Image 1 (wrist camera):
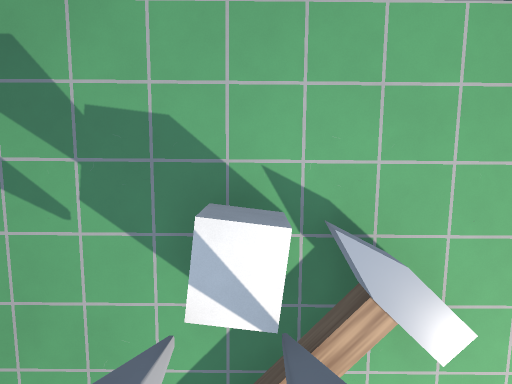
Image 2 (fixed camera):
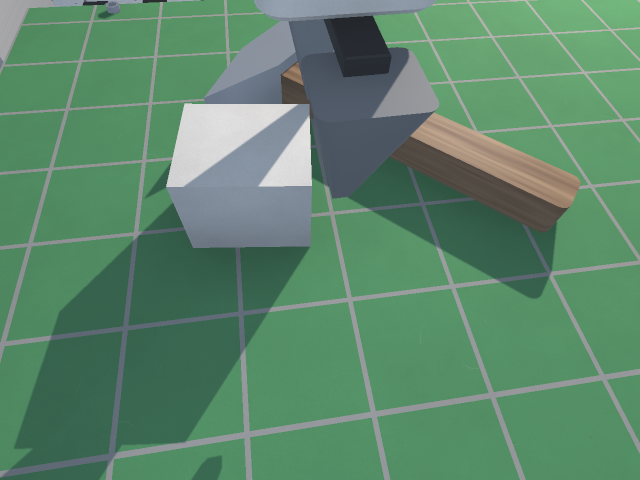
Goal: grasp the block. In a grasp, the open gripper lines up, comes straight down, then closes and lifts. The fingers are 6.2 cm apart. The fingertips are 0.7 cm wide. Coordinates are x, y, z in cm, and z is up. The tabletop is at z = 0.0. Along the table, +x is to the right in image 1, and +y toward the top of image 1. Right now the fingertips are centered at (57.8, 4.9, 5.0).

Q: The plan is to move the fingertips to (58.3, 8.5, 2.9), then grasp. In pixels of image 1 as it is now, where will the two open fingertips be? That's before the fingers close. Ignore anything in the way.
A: (190, 266) and (287, 264)

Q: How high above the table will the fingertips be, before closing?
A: 2.9 cm

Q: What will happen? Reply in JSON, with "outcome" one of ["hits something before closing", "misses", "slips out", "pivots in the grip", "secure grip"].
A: {"outcome": "secure grip"}

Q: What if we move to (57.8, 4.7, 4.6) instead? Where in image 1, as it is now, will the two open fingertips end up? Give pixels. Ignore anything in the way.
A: (176, 339) and (281, 337)

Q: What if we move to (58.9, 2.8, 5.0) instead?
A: (193, 373) and (299, 371)
